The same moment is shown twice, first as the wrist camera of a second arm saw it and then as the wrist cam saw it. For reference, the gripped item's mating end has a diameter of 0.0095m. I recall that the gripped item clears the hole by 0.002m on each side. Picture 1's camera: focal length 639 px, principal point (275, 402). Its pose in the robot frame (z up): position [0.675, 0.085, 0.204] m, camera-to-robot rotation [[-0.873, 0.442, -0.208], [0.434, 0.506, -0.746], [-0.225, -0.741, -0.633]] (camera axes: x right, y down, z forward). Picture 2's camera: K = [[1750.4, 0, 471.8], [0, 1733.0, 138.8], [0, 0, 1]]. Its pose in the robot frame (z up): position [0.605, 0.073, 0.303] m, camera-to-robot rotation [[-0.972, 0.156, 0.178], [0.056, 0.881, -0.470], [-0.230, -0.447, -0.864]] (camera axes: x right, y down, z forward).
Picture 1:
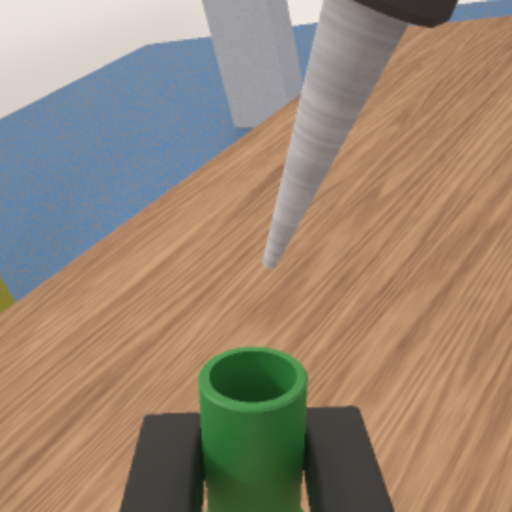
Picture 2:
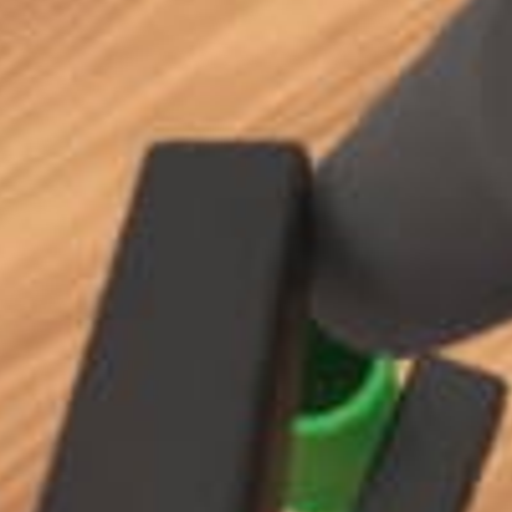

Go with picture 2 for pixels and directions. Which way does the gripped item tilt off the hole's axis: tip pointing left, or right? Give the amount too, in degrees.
12° left

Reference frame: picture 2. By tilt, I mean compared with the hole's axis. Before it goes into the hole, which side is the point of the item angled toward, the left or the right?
It's angled toward the left.

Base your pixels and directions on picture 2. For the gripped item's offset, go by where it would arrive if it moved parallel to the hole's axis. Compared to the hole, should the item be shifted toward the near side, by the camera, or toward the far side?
Toward the far side, 2 mm.

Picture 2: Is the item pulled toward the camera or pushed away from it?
pulled

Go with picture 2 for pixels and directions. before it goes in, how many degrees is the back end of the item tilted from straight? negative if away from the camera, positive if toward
+15°

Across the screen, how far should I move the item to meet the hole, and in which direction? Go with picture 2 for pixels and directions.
2 mm to the left
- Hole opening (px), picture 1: (252, 375)
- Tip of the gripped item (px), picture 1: (269, 264)
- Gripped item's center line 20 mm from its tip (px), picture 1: (324, 118)
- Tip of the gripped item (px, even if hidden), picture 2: (313, 305)
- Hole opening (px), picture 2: (308, 352)
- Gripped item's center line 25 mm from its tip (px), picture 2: (372, 263)
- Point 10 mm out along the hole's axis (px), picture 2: (300, 321)
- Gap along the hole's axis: 19 mm
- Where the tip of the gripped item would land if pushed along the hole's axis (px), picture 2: (328, 365)
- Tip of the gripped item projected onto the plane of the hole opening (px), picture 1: (268, 377)

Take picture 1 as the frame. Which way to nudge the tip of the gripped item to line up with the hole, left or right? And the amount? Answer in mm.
2 mm left
